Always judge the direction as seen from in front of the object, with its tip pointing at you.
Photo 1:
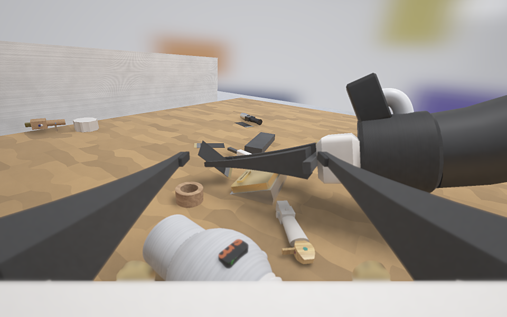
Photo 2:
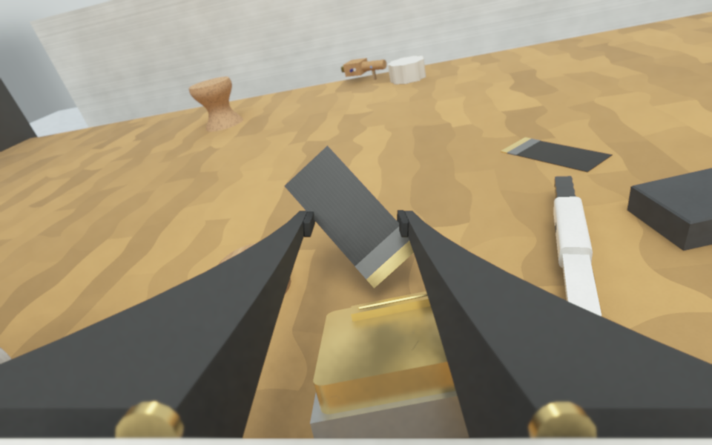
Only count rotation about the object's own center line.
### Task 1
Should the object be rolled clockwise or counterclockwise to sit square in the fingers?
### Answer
clockwise
